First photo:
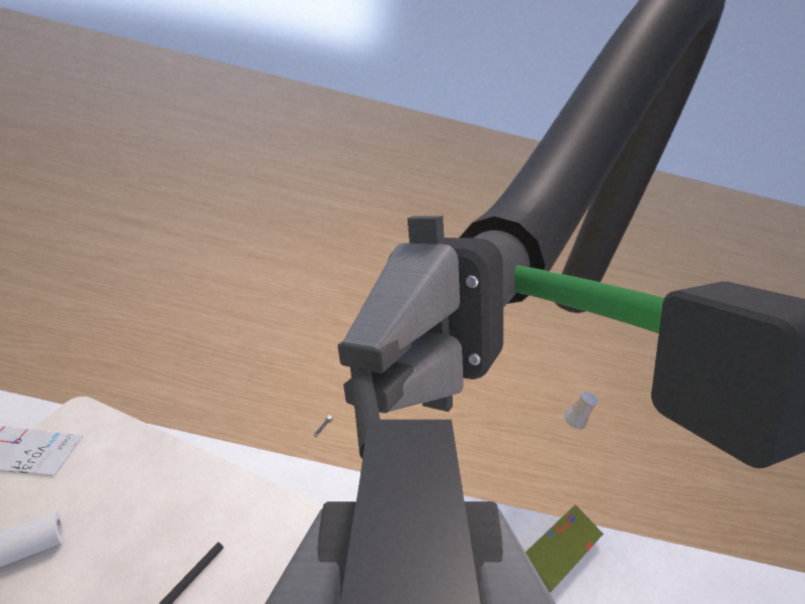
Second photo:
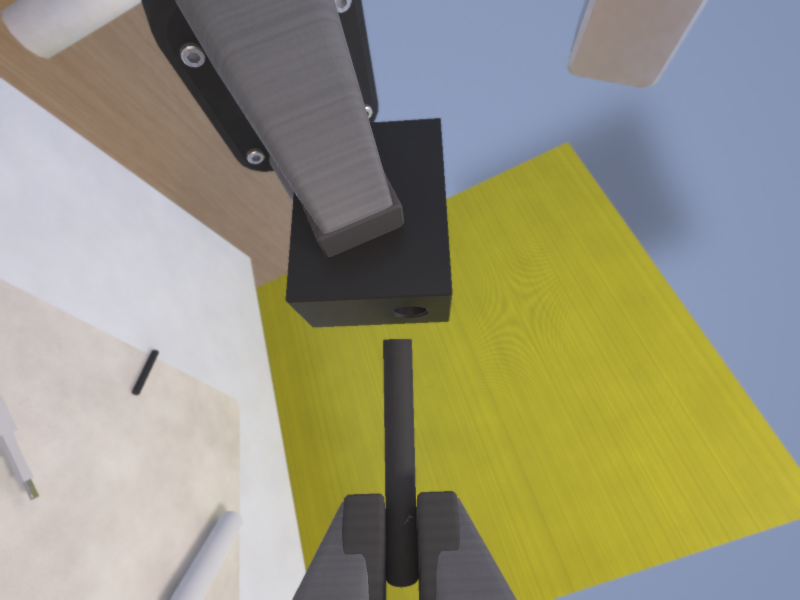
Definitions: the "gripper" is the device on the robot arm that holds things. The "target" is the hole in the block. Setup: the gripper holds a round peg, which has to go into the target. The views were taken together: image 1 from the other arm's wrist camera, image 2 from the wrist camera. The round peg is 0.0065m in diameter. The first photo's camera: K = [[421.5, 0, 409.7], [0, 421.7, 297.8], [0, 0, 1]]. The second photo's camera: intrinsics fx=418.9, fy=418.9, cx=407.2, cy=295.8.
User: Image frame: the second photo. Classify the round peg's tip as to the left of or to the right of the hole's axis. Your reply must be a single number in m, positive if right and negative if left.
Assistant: -0.0029

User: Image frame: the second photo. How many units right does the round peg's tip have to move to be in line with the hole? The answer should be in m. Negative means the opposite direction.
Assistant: 0.0029

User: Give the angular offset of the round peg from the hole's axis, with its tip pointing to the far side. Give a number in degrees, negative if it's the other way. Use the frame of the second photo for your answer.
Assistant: -11

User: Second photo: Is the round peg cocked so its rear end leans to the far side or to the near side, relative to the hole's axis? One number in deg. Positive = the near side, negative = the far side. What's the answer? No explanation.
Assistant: -11

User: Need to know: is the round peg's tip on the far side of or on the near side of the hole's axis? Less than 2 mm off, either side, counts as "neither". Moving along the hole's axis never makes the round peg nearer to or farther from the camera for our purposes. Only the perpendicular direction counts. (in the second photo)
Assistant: far side

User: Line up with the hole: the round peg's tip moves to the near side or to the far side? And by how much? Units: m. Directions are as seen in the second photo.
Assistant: 0.0086 m to the near side

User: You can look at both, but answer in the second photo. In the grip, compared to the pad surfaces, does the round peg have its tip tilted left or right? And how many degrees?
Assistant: 0°
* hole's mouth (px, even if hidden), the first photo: (407, 449)
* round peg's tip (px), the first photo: (372, 451)
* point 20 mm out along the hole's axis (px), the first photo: (408, 401)
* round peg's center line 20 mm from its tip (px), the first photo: (365, 405)
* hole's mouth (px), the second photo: (410, 312)
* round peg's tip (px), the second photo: (397, 339)
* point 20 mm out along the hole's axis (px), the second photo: (413, 411)
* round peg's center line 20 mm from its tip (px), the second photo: (399, 432)
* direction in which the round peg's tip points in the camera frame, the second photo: [-0.02, -0.99, 0.16]
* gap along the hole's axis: 0.0036 m
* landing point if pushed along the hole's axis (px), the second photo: (397, 324)
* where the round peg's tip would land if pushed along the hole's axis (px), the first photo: (371, 461)
